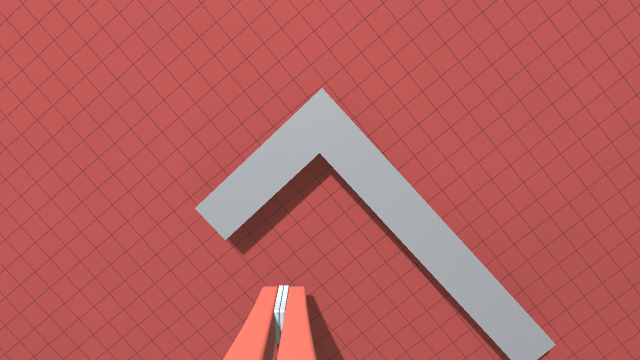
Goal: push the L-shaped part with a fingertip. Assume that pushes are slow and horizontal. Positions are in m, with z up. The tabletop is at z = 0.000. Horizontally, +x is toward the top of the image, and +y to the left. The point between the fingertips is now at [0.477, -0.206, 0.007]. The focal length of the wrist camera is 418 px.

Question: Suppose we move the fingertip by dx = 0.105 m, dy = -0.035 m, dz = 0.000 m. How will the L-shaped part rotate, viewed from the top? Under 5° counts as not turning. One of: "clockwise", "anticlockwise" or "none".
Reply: clockwise
